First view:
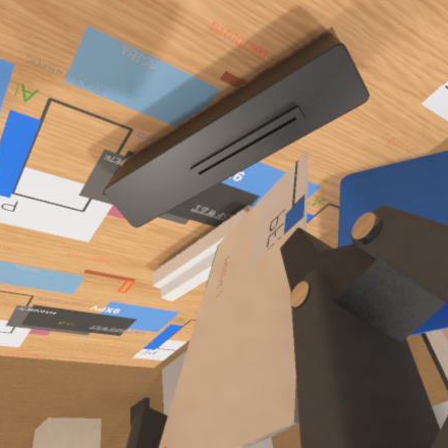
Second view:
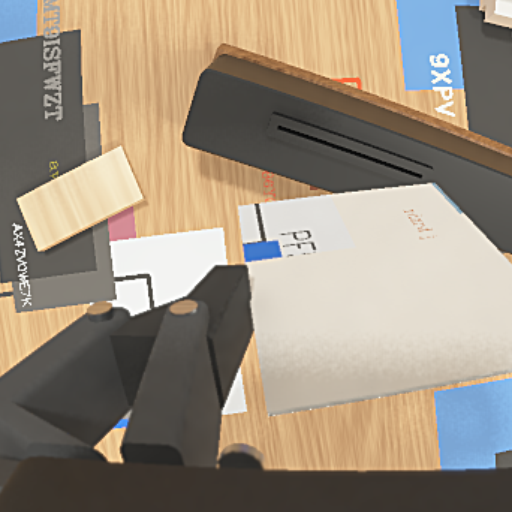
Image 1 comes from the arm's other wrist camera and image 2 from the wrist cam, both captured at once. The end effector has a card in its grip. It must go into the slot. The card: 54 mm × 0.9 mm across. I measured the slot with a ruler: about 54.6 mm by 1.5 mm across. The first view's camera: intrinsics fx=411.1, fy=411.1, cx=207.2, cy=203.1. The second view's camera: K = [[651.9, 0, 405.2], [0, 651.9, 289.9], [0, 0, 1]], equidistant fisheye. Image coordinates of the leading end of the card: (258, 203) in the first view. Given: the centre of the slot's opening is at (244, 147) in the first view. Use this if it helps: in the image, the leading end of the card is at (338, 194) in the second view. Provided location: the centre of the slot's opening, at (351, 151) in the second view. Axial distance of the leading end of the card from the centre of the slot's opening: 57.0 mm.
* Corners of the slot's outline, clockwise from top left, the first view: (199, 172), (293, 117), (295, 120), (200, 174)
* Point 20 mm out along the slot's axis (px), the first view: (242, 164)
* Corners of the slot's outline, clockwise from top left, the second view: (280, 125), (420, 174), (419, 178), (279, 129)
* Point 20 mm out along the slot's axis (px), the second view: (353, 169)
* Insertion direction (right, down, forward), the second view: [-0.11, -0.48, 0.87]
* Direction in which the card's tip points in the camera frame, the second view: [-0.27, -0.47, 0.84]
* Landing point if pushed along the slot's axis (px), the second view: (335, 137)
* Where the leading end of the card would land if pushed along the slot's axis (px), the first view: (260, 145)
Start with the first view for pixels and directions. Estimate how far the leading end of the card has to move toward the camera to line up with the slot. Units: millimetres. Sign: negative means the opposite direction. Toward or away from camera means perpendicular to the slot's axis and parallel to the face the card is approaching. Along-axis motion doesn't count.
-1.5
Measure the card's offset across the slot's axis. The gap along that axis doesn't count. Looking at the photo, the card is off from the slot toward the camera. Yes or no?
Yes
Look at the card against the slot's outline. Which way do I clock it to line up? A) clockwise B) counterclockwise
A
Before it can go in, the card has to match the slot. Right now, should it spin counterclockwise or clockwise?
clockwise
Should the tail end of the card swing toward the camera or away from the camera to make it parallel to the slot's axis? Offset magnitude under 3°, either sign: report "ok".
Toward
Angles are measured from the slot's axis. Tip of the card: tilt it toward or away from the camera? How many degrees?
Away, 8°
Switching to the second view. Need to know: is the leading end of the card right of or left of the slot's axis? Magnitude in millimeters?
4.9 mm left
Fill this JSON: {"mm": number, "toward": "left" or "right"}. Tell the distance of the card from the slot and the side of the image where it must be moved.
{"mm": 4.9, "toward": "right"}
